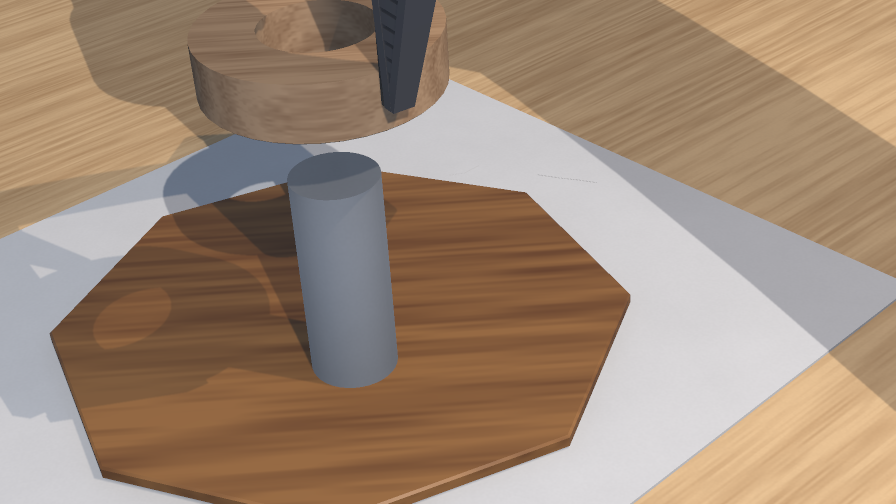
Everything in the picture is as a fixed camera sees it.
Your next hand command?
It's lined up and straight, so slide it straight on.
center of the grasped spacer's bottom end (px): (323, 82)
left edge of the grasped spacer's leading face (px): (197, 95)
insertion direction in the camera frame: [0.05, 0.83, 0.56]
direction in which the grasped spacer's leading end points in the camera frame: [0.05, 0.83, 0.56]
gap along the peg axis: 23.3 mm
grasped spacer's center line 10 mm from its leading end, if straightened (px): (318, 40)
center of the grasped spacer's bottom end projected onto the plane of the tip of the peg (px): (334, 175)
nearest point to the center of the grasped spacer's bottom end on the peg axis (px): (323, 82)
